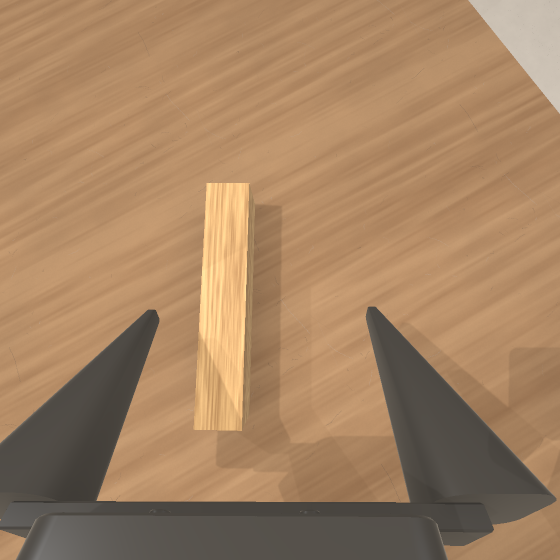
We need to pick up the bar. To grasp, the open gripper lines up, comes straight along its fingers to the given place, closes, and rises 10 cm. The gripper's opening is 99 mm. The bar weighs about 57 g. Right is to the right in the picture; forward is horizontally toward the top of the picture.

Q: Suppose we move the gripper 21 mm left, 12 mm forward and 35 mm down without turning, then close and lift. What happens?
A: It's held firmly, and lifts cleanly.

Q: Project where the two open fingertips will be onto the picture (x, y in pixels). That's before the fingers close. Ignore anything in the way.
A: (150, 296) and (315, 294)

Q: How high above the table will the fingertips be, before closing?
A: 11 mm
